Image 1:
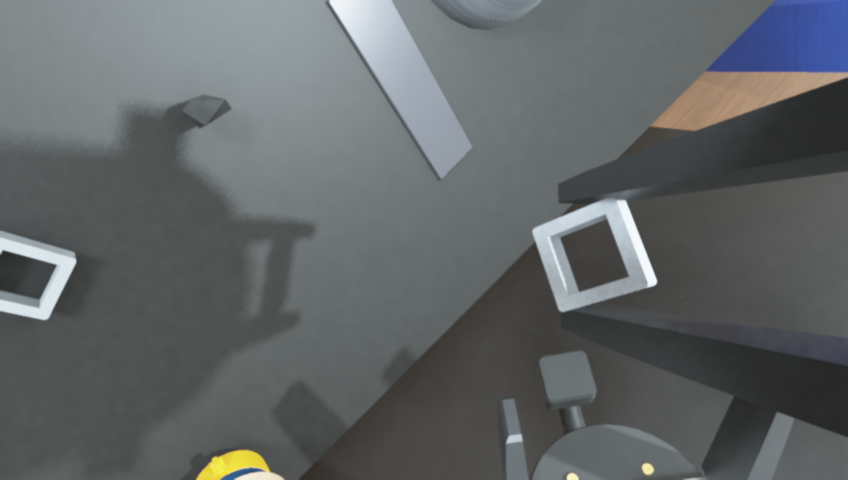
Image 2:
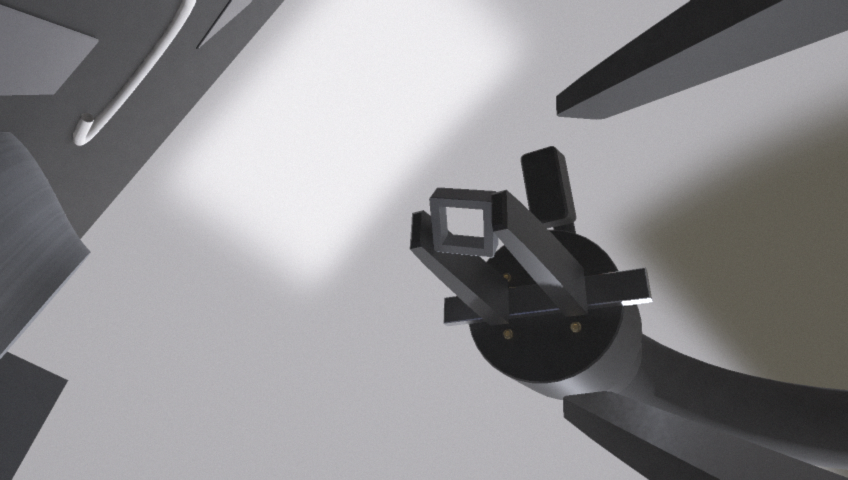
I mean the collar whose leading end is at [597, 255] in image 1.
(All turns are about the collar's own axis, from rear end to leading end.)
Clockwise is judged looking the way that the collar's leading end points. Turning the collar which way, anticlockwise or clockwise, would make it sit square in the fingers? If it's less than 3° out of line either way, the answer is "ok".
Clockwise
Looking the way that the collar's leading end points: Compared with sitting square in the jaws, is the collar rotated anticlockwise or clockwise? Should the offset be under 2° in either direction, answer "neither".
Anticlockwise
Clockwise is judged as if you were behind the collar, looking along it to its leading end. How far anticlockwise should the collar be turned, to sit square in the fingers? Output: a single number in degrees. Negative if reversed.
-19
